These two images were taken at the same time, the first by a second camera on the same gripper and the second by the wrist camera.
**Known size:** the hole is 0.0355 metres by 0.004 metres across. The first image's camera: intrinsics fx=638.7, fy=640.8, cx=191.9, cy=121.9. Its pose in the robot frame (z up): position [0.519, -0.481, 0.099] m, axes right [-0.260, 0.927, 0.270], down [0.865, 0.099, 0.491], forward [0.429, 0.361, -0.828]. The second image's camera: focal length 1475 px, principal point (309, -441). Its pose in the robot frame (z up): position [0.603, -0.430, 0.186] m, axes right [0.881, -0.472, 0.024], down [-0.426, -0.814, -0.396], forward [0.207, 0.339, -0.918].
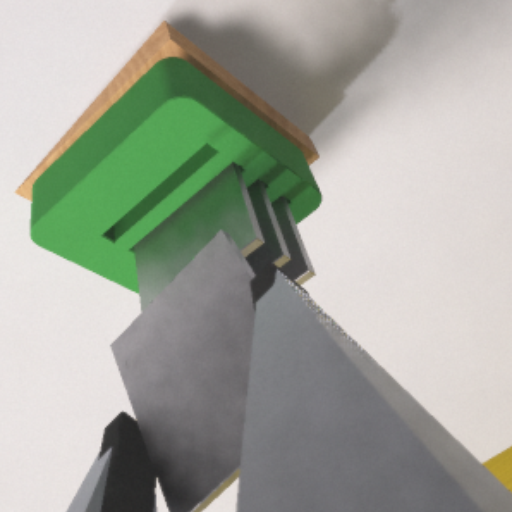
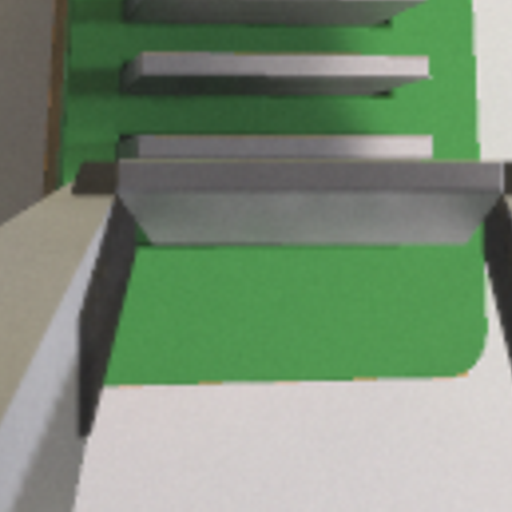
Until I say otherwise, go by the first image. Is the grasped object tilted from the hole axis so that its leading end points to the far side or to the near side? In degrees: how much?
1 degree to the far side
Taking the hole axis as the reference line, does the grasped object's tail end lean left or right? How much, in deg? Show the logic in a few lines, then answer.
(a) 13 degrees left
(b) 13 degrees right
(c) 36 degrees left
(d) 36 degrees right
Leading end at (168, 289)
30 mm back along its center line: (231, 423)
If it were straight, that would be at (191, 437)
The difference has a component of 41.9 px right
At about 6.06 px/mm, that's 41.9 / 6.06 = 6.9 mm
Its tail end leans asin(6.9 / 30) = 13° that way, so its leading end points left
=> b
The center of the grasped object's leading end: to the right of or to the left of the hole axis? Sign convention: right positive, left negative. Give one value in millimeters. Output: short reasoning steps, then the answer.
Leading end at (168, 289), hole at (159, 195)
Gap along the axis ≈ 25.8 mm
Pushed straight in, it lands at (153, 200)
Its miss has a component of 5.9 px left
Scale that way ≈ 4.31 px/mm
Offset = 5.9 / 4.31 = 1.4 mm
=> -1.4
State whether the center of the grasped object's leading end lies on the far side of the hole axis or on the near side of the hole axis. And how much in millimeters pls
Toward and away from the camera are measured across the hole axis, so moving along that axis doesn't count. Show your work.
Leading end at (168, 289), hole at (159, 195)
Gap along the axis ≈ 25.8 mm
Pushed straight in, it lands at (153, 200)
Its miss has a component of 3.7 px to the far side
Scale that way ≈ 3.1 px/mm
Offset = 3.7 / 3.1 = 1.2 mm
=> 1.2 mm to the far side
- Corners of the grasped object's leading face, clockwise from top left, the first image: (220, 228), (228, 232), (118, 347), (109, 344)
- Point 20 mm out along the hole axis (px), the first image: (170, 262)
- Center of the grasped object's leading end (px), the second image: (309, 231)
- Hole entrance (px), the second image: (257, 227)
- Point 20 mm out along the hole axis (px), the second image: (284, 231)
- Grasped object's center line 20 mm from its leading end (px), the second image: (309, 204)
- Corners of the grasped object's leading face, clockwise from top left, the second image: (154, 219), (464, 219), (465, 244), (153, 244)
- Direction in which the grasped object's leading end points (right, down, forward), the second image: [0.00, 0.52, 0.85]
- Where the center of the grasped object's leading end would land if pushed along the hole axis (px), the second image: (271, 227)
